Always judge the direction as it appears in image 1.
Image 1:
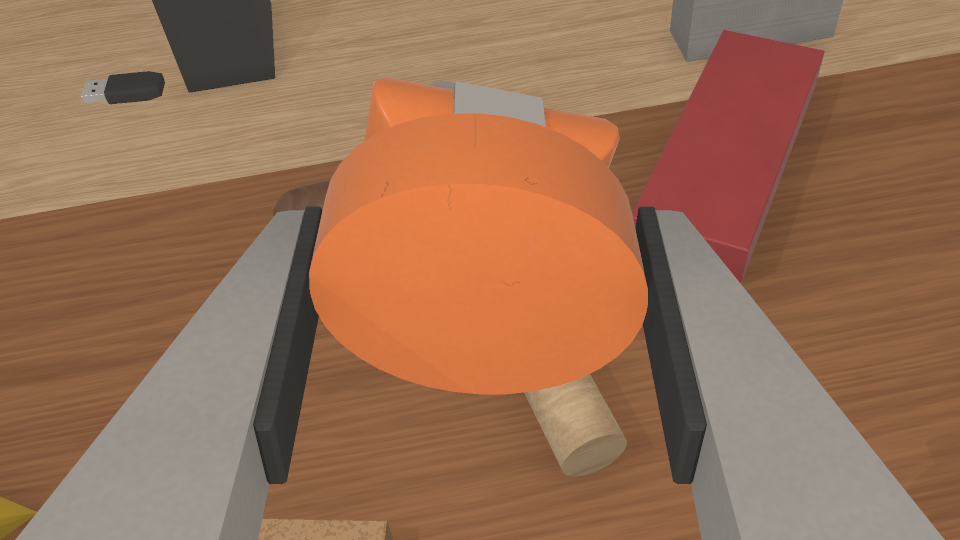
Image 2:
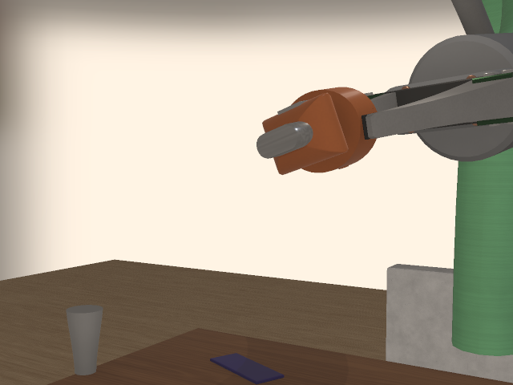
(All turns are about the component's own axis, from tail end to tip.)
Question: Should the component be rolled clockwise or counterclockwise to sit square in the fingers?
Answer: Counterclockwise

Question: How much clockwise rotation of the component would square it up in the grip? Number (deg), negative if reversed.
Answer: -12.2

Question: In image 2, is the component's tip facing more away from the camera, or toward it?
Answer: Toward
